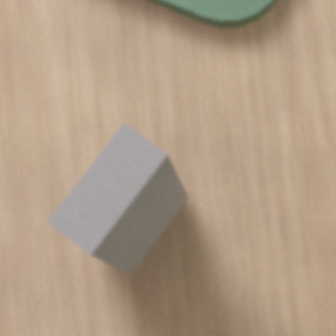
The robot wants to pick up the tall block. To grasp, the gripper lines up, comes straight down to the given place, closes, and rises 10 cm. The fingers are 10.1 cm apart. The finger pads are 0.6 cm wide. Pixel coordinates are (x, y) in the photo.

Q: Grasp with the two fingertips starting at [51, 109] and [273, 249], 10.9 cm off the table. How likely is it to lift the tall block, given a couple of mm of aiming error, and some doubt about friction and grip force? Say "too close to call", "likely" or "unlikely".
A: likely
